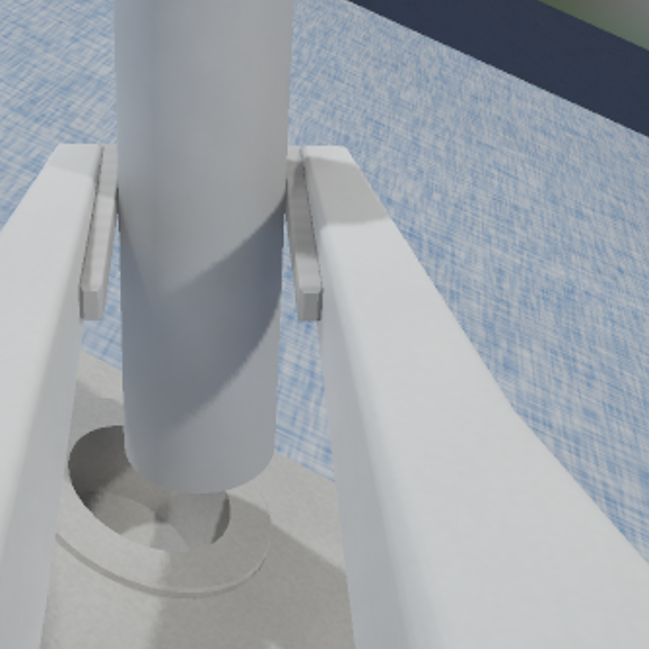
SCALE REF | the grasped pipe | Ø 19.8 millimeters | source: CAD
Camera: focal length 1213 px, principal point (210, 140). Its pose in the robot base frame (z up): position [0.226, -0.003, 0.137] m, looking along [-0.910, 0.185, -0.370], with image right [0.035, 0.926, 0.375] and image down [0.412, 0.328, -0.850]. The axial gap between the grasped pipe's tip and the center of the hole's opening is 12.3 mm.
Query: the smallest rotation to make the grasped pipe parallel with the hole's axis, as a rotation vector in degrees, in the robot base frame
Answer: [-21, -1, 0]
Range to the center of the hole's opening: 17.4 cm
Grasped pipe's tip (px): (199, 441)
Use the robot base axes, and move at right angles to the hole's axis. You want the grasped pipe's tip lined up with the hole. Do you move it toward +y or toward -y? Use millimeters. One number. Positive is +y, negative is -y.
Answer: -2.3
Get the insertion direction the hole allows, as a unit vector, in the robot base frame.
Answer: [0.00, 0.00, -1.00]
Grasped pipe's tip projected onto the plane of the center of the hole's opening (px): (165, 510)
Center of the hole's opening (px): (150, 485)
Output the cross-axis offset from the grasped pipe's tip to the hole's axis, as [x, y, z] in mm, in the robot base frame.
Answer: [-4.2, -2.3, 0.0]
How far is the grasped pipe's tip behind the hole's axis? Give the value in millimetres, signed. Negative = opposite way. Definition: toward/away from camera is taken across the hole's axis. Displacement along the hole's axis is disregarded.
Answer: -3.3
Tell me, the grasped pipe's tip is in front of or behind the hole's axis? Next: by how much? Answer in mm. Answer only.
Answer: In front, 3.3 mm
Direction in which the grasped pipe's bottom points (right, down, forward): [-0.01, 0.90, 0.43]
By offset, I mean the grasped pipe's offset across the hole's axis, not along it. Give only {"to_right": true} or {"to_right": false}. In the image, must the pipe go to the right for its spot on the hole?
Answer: {"to_right": false}
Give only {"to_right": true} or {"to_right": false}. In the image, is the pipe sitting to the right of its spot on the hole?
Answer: {"to_right": true}
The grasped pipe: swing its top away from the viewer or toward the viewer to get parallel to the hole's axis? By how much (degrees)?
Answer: Away, 7°
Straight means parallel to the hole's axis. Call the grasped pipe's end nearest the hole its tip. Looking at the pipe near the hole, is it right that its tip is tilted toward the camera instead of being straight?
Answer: No
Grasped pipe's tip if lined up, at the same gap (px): (183, 417)
